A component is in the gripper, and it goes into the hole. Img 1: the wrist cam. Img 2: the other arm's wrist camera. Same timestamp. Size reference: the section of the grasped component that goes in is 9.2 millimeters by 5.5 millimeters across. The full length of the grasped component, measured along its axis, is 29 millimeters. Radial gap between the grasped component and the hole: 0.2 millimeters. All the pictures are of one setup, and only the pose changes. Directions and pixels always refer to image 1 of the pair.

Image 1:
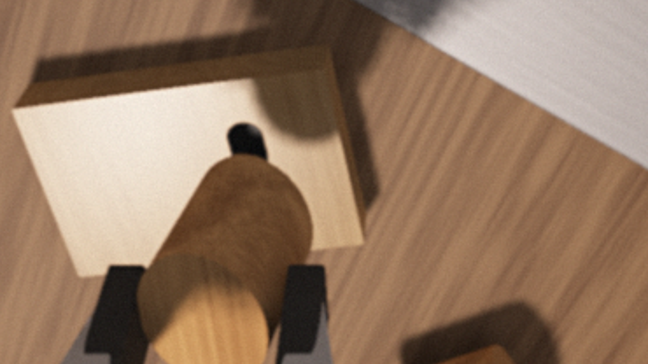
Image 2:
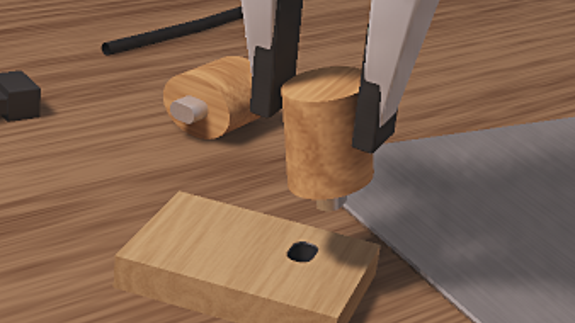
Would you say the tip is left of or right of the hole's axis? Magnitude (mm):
5 mm right

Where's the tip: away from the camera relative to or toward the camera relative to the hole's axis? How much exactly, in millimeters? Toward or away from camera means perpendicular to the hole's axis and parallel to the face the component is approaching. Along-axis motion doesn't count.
2 mm toward

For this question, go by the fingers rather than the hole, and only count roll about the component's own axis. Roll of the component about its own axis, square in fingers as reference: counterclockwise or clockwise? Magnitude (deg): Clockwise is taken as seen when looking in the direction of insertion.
2° counterclockwise
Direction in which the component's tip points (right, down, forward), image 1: [0.20, -0.52, 0.83]
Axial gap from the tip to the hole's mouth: 14 mm

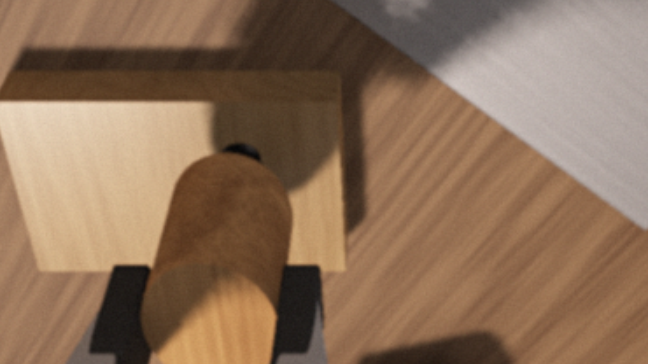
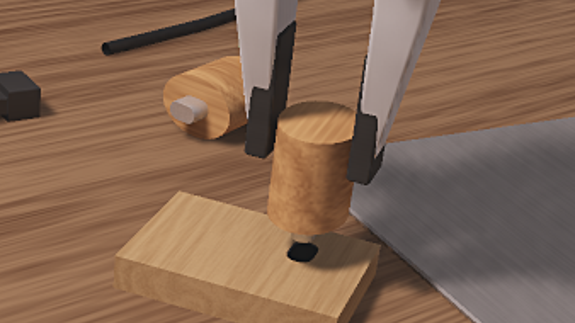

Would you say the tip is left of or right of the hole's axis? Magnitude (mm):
0 mm

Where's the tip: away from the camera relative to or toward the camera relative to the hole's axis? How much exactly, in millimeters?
0 mm

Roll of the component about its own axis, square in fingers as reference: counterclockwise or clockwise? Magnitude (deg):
0°
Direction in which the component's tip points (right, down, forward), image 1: [0.00, -0.59, 0.81]
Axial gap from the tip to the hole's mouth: 5 mm

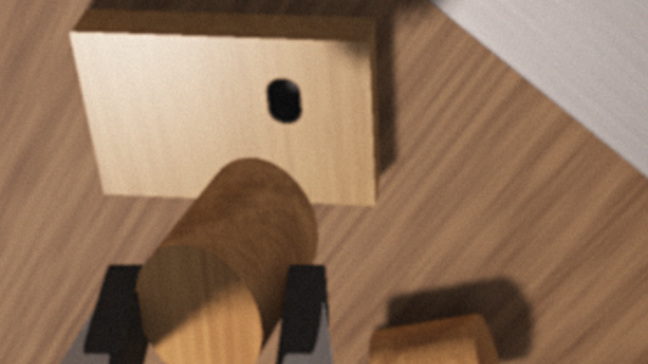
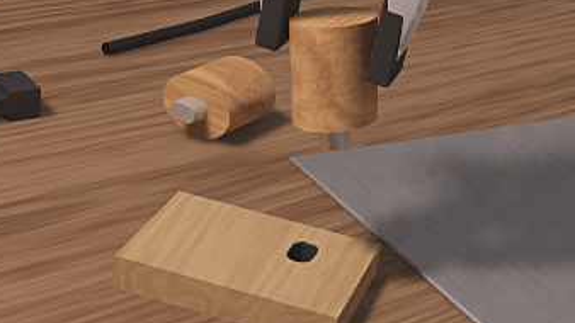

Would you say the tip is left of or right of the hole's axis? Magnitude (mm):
4 mm right

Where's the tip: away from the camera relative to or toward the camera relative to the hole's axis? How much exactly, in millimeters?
2 mm toward

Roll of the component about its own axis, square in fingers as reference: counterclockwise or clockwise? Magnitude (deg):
1° clockwise
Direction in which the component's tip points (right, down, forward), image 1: [0.26, -0.45, 0.85]
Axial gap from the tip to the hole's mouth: 29 mm

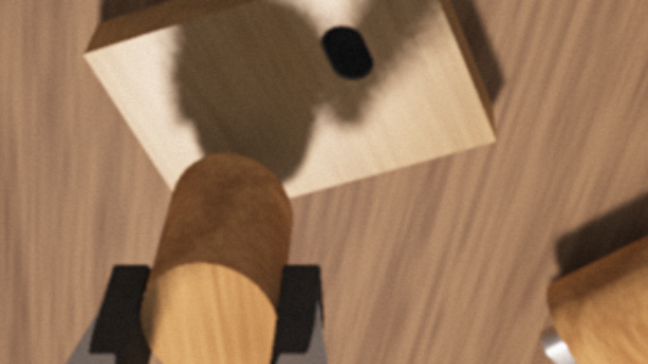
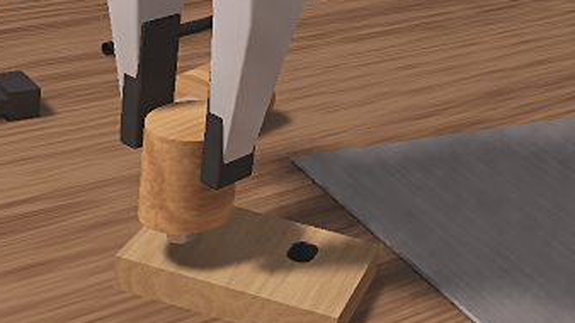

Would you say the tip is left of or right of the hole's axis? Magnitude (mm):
13 mm left

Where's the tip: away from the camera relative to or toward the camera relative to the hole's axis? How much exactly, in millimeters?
25 mm away

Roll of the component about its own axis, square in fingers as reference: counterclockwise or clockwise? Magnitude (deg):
0°
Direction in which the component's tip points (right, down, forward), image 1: [0.00, -0.59, 0.81]
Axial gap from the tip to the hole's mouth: 5 mm
